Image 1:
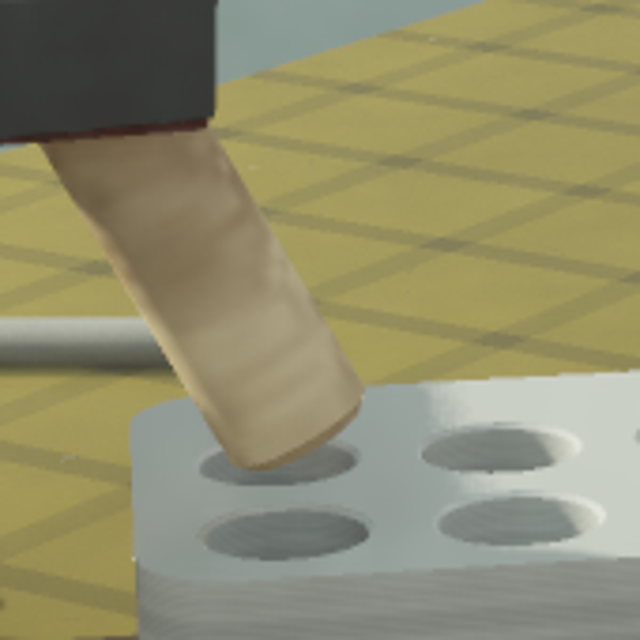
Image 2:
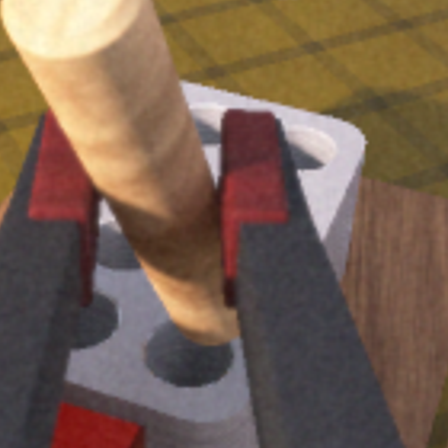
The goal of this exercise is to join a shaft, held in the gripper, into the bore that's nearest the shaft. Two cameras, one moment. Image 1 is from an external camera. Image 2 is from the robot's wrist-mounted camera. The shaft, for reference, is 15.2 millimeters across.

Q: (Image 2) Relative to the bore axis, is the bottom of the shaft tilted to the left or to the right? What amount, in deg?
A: 11 degrees right
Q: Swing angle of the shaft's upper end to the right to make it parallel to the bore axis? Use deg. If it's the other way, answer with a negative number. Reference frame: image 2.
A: 11
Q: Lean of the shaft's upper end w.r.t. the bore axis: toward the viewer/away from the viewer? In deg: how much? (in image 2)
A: 25 degrees toward
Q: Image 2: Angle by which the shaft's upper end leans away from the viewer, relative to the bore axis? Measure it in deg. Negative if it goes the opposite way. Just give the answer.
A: -25
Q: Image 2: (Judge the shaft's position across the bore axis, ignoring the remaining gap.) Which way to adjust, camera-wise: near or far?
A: Near.
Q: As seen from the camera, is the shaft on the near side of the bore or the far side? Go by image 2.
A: far
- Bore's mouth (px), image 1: [286, 531]
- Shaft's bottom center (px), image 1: [305, 437]
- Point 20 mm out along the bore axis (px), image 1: [279, 341]
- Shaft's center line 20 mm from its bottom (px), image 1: [204, 268]
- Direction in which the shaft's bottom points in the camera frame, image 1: [0.45, 0.85, 0.27]
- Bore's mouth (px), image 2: [189, 351]
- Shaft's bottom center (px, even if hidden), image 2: [214, 307]
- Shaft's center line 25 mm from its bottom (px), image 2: [189, 253]
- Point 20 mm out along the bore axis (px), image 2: [192, 272]
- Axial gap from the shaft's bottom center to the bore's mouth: 11.0 mm
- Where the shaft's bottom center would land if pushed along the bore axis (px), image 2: [212, 349]
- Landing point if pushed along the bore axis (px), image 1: [309, 542]
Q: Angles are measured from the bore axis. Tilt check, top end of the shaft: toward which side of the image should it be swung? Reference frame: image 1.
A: Right
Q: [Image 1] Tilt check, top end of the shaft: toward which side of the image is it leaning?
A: Left
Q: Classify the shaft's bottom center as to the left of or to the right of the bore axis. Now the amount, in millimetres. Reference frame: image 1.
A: 2.2 mm right
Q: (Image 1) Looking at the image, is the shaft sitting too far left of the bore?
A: No
